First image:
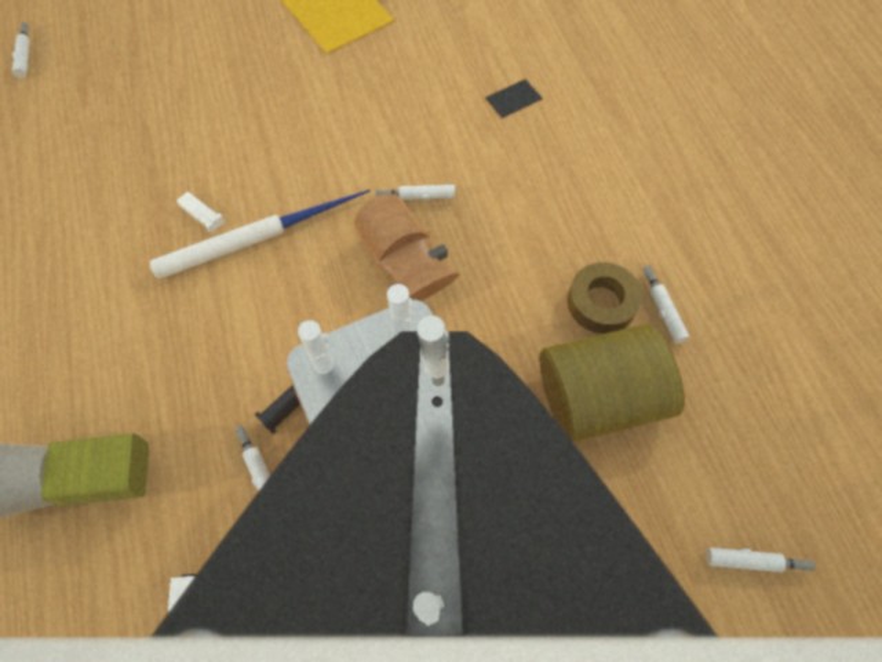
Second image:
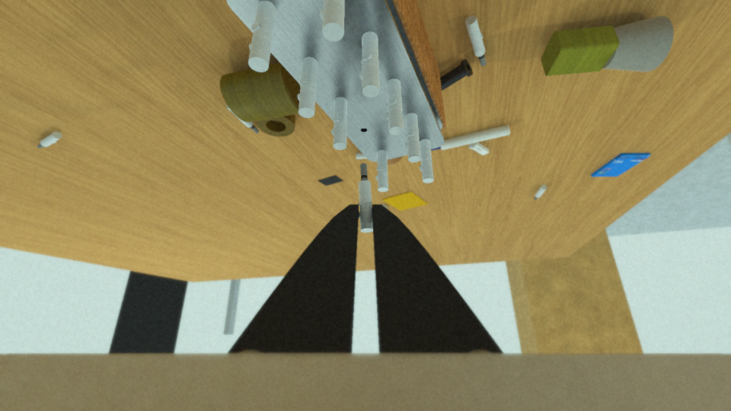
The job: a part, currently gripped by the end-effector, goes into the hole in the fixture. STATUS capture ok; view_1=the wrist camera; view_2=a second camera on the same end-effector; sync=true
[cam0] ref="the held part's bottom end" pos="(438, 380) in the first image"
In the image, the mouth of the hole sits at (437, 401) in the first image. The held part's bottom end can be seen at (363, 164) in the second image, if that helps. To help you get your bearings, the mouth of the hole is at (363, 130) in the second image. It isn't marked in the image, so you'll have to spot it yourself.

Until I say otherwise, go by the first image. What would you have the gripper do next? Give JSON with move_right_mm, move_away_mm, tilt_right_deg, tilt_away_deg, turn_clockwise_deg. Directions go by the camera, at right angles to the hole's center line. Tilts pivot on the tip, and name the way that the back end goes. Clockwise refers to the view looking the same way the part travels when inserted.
{"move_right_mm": -0.4, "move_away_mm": 2.0, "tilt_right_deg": 2, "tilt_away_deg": 2, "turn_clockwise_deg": 0}
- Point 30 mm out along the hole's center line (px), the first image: (436, 365)
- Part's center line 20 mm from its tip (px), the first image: (434, 355)
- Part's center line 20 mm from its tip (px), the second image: (365, 198)
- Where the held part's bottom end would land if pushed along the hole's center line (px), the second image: (363, 128)
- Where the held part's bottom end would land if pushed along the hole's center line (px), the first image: (438, 407)
